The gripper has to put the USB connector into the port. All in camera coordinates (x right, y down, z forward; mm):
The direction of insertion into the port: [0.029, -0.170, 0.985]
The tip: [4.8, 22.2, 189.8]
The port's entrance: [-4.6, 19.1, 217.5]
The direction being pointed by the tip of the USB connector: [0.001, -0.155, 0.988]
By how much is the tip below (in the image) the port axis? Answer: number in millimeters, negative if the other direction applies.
-1.7

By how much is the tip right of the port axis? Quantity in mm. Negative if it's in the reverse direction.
10.2

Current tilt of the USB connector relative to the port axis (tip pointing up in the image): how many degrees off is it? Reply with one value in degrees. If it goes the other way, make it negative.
-1

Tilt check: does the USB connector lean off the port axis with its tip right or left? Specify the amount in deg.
Left, 2°
